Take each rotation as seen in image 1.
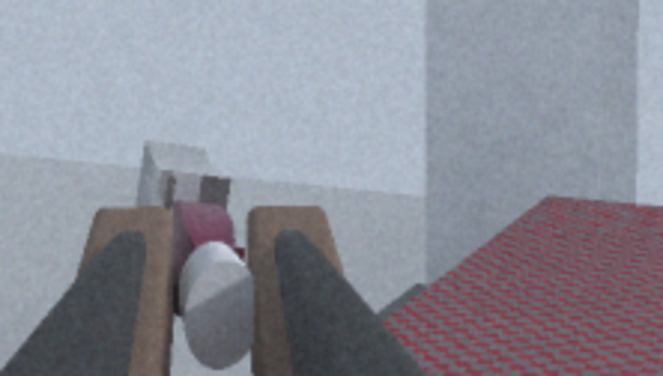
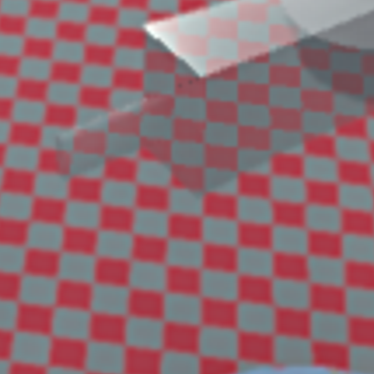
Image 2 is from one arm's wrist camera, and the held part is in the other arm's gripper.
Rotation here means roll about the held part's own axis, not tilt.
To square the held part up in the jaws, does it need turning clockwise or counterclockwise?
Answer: Counterclockwise
